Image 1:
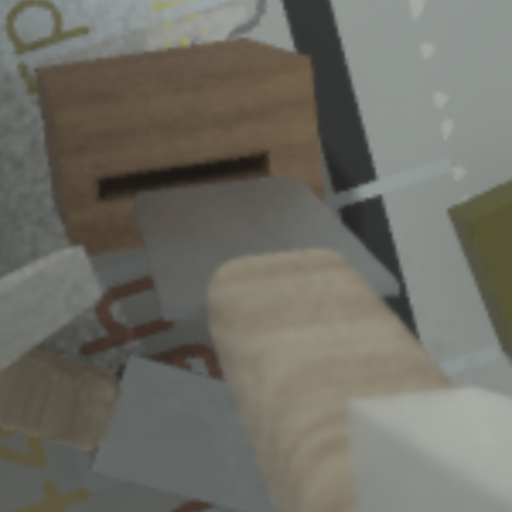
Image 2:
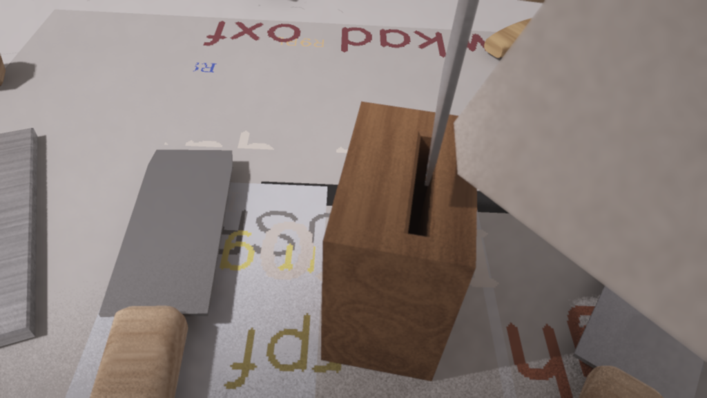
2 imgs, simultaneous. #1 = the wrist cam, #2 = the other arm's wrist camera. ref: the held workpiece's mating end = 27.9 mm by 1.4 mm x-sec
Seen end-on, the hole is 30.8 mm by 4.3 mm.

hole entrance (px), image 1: (185, 178)
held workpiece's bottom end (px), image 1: (212, 185)
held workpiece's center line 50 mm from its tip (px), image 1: (260, 267)
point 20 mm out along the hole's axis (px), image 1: (207, 201)
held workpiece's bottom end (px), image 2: (433, 139)
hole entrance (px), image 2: (425, 179)
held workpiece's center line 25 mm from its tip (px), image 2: (458, 35)
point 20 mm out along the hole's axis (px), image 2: (441, 104)
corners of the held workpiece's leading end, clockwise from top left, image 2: (437, 100), (440, 101), (428, 184), (425, 183)
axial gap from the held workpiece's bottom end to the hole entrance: 8.7 mm
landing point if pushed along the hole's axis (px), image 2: (426, 169)
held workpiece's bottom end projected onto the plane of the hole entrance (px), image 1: (202, 176)

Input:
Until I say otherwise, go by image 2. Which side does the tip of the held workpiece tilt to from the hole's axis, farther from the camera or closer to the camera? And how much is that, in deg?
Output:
farther, 5 degrees

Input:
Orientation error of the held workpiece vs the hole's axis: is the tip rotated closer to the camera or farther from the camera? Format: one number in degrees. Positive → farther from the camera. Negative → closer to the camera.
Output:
5

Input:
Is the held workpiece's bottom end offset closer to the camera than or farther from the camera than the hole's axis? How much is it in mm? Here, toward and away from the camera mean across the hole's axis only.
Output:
farther, 3.1 mm

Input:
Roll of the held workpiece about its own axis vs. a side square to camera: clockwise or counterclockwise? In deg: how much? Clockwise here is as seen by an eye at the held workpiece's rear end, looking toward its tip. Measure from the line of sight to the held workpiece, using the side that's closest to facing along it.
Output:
counterclockwise, 4 degrees
